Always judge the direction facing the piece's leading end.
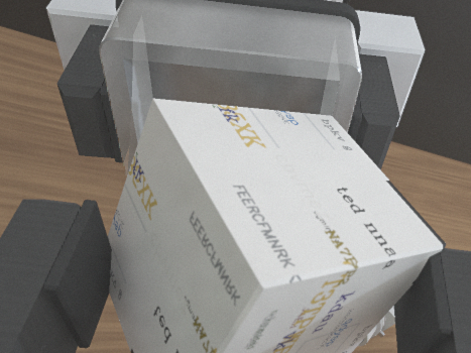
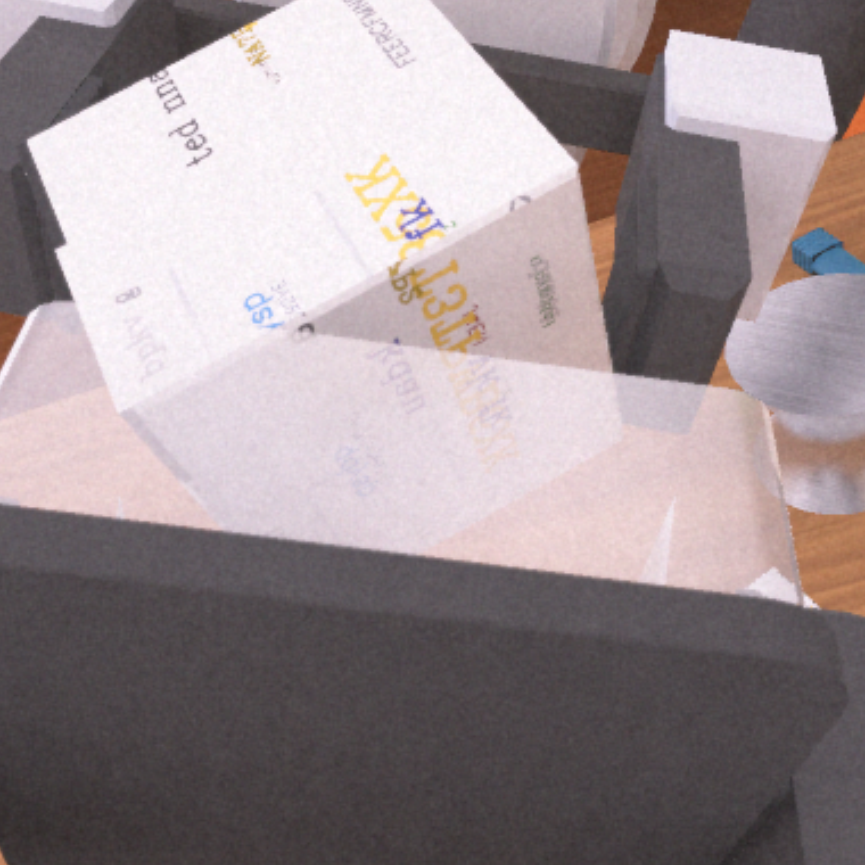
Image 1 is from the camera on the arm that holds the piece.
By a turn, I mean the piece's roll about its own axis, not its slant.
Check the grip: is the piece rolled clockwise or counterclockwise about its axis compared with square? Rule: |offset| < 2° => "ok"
counterclockwise
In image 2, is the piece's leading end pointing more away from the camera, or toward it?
toward
